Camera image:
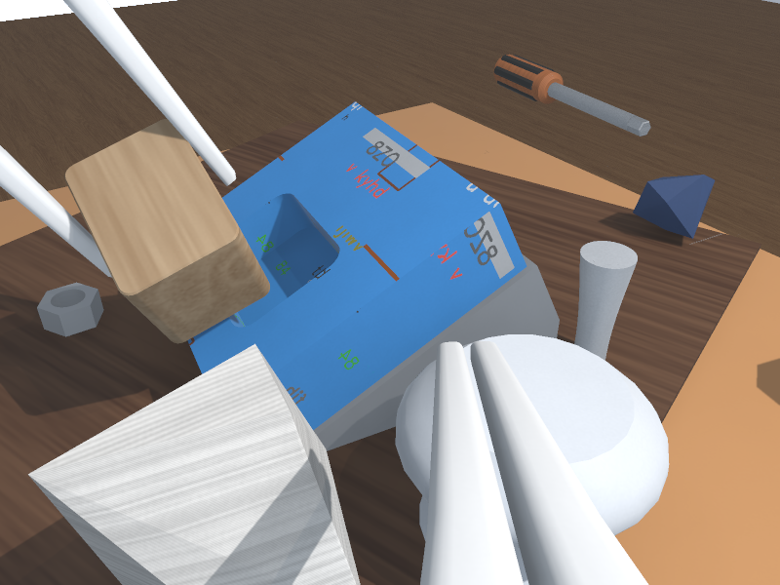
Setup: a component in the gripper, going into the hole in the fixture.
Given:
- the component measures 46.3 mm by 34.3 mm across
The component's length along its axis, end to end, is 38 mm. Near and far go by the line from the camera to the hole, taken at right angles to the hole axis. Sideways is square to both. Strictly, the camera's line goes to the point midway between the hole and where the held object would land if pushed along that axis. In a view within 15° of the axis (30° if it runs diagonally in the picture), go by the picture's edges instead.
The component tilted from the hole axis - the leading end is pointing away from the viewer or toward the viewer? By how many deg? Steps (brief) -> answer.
If it were straight, the component would be seen about 60° from end-on
It's seen about 32° from end-on
Its tail end leans 60 - 32 = 28° toward the viewer, so its leading end points away from the viewer
Final answer: away, 28°

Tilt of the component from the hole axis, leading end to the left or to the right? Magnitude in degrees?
left, 4°

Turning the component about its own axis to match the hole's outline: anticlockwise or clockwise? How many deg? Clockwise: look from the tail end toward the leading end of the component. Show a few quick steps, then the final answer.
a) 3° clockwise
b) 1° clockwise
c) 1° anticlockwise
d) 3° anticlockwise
Across its leading end, its midline runs from (146, 288) to (240, 236)
Matched to the hole, that would run from (147, 290) to (239, 234)
So it's rolled about 3° clockwise
Final answer: d

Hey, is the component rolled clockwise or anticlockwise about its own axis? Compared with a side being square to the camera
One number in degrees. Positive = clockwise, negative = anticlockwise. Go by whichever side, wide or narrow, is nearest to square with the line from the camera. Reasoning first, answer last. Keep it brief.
Across its leading end, its midline runs from (146, 288) to (240, 236)
Square to the camera, that would run from (148, 292) to (237, 232)
So it's rolled about 6° clockwise
Final answer: 6

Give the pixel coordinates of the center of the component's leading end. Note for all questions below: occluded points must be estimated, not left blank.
(193, 262)

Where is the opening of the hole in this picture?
(265, 254)

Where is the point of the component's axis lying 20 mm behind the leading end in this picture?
(171, 232)

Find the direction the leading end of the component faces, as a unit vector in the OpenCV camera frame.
[0.07, 0.40, 0.92]

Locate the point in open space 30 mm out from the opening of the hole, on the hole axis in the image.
(212, 188)

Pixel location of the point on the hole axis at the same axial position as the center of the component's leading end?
(244, 228)

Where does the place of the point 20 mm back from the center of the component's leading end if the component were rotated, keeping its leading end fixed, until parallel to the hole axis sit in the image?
(154, 217)

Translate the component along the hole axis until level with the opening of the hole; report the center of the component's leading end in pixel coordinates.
(215, 286)

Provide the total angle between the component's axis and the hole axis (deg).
28°
